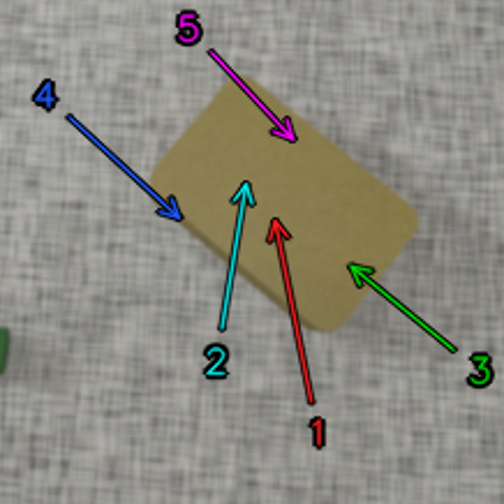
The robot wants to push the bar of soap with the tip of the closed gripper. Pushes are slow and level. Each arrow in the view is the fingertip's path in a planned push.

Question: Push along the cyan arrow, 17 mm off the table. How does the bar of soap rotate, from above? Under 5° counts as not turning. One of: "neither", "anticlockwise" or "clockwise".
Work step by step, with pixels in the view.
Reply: The push goes from (221, 328) to (246, 184).
In the view, it goes mostly up.
The center of mass is at (278, 204).
The push's line passes left of the center of mass.
Pushing up, left of the center of mass, turns it clockwise.
Answer: clockwise
